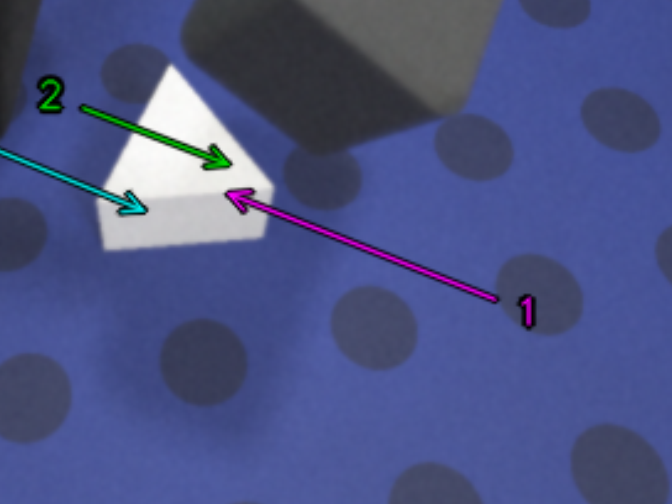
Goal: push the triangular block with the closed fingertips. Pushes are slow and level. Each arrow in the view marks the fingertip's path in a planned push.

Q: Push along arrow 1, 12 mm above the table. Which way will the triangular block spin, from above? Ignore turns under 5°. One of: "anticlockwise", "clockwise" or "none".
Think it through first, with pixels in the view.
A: The push goes from (495, 299) to (229, 193).
In the view, it goes mostly left.
The center of mass is at (179, 176).
The push's line passes through the center of mass.
Pushing left, through the center of mass, slides it with almost no turn.
Answer: none
